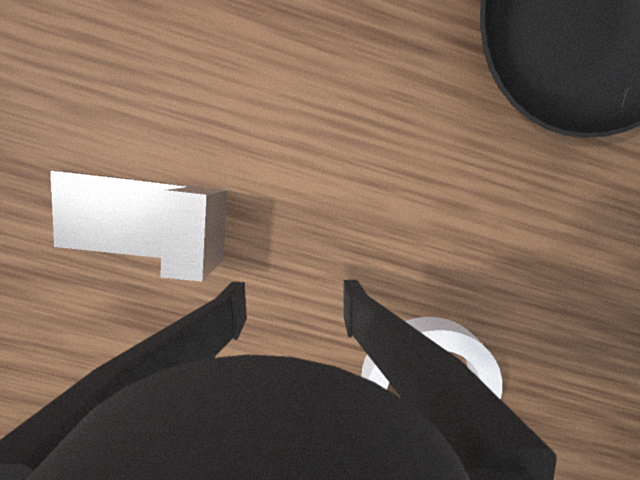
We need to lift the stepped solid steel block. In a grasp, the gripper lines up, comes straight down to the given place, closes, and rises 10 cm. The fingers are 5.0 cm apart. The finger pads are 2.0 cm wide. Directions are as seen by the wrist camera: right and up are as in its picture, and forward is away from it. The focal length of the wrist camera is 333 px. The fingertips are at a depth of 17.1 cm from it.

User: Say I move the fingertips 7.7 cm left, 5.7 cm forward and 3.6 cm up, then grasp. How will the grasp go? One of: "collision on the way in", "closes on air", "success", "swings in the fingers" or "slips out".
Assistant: success

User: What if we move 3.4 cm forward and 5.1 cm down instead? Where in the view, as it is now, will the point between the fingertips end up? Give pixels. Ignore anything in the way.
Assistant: (299, 372)

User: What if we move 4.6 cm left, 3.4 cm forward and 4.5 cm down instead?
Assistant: (224, 362)
